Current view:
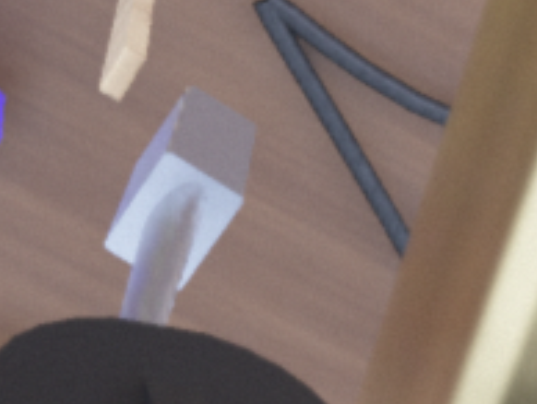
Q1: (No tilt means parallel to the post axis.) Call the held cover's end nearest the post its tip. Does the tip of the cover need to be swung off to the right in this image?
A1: No.
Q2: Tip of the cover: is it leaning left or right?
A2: Right.
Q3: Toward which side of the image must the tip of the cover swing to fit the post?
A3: Left
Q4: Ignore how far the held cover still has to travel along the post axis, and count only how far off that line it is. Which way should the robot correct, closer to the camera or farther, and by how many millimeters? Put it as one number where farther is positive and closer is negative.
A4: -6.1 mm
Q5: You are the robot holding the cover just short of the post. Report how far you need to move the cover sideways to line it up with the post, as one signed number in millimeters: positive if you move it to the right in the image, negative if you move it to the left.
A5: -8.6 mm
